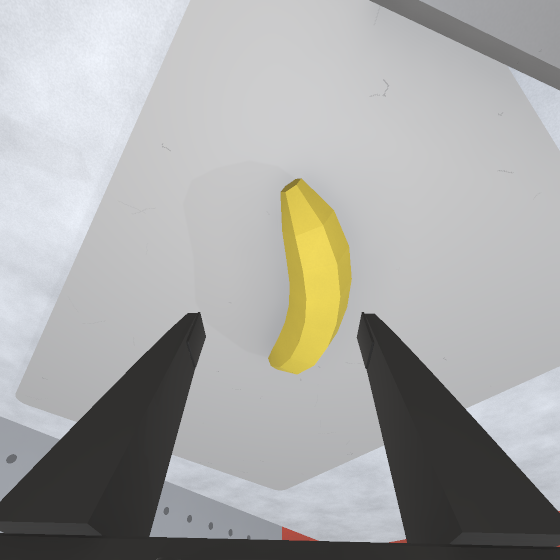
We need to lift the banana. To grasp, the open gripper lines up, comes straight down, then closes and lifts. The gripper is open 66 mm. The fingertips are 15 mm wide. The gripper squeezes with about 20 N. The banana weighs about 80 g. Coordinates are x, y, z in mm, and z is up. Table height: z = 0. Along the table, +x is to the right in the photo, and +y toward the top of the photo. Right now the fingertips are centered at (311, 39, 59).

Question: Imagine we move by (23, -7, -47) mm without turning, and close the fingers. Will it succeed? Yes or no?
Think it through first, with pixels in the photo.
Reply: Open fingertips: (264, 276) and (379, 276)
Their height above the table: 11 mm
Way in: clear.
The fingers overlap it by 19 mm from their tips.
Width at the pads: 35 mm
Once gripped, the pads press on it head-on.
Weight: about 80 g
Center of mass: (309, 303), 19 mm horizontally from the middle of where it's gripped
The pads can hold that.
Answer: Yes
